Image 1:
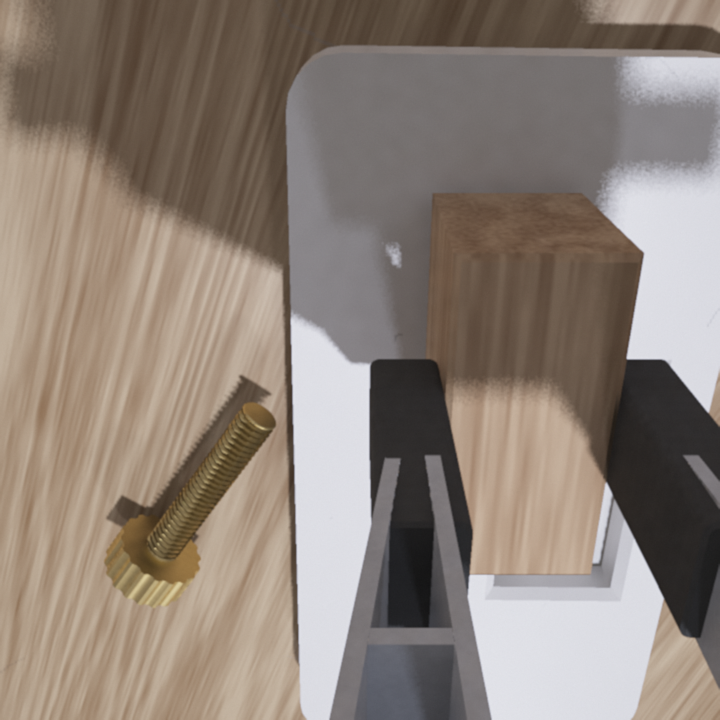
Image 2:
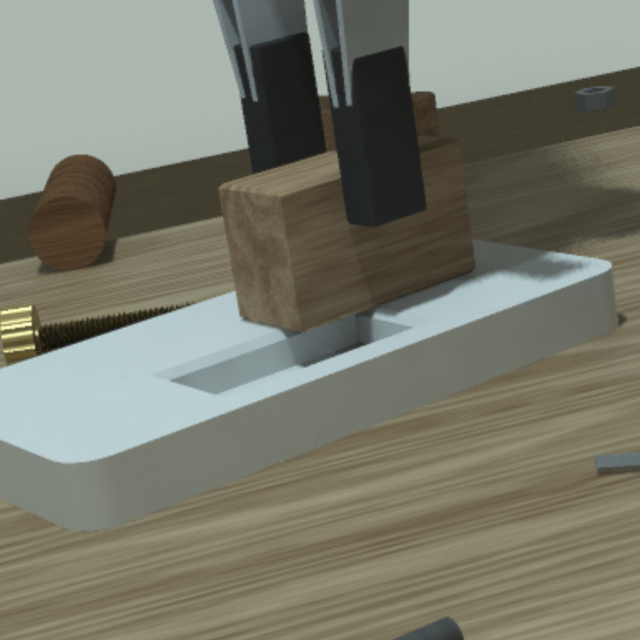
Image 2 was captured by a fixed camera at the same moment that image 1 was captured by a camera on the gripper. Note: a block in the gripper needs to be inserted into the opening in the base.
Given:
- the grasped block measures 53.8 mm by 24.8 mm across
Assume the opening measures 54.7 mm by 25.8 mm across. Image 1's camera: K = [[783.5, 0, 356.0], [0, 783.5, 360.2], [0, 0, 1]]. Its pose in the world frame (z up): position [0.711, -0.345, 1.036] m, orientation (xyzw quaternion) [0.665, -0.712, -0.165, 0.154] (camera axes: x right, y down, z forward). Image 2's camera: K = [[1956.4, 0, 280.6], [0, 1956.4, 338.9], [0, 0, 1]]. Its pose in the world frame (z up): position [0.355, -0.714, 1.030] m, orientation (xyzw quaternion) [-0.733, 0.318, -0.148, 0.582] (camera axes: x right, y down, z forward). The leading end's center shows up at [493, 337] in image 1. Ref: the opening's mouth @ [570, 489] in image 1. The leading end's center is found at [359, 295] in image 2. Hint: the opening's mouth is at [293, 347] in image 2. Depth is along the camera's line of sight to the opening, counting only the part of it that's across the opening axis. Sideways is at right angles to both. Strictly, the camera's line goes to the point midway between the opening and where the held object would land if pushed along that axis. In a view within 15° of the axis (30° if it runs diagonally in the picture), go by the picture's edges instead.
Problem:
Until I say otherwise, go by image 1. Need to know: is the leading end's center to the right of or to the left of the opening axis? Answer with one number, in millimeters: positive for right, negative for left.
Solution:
-2.7
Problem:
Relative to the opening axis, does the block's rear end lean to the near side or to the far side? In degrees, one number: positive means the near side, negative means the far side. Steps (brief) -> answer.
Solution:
Leading end at [493, 337]
30 mm back along its center line: [525, 421]
If it were straight, that would be at [525, 421]
The difference has a component of 0.0 px to the far side
At about 5.75 px/mm, that's 0.0 / 5.75 = 0.0 mm
Its rear end leans asin(0.0 / 30) = 0° that way
Answer: 0
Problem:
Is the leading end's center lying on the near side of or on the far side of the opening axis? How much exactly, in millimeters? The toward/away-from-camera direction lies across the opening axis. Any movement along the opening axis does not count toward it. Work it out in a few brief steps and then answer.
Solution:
Image 1: leading end at [493, 337], opening at [570, 489]
Image 2: leading end at [359, 295], opening at [293, 347]
Let g be the gap along the axis, d the offset away from image 1's camera, and s the offset to the right in image 1
s ≈ -2.7 mm
In image 1 it looks -29.9 mm out along the axis: 0.62 g + 0.79 d + 0.01 s = -29.9
In image 2 it looks 9.7 mm out along the axis: 0.96 g - 0.24 d - 0.15 s = 9.7
Solving: g = 0.2 mm, d = -38.0 mm
Answer: Near side, 38.0 mm
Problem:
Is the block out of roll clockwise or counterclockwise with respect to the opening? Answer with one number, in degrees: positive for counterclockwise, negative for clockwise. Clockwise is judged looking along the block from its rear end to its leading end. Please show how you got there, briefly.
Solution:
Across its leading end, its midline runs from [430, 337] to [556, 337]
Matched to the opening, that would run from [430, 337] to [556, 338]
So it's rolled about 1° counterclockwise
Answer: 1
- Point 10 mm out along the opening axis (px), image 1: [583, 520]
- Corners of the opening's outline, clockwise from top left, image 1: [521, 367], [659, 369], [613, 594], [494, 593]
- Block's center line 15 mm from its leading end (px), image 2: [350, 236]
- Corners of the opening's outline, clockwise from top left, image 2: [161, 373], [354, 306], [423, 321], [225, 392]
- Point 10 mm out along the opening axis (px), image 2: [286, 304]
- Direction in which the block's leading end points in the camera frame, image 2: [0.15, 0.95, 0.28]
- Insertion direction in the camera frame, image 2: [0.15, 0.95, 0.28]
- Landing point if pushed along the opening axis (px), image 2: [359, 296]
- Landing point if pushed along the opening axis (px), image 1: [493, 337]
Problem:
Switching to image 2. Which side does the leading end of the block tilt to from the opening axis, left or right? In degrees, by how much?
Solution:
0 deg
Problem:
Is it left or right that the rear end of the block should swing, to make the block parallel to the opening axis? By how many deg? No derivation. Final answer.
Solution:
0 deg
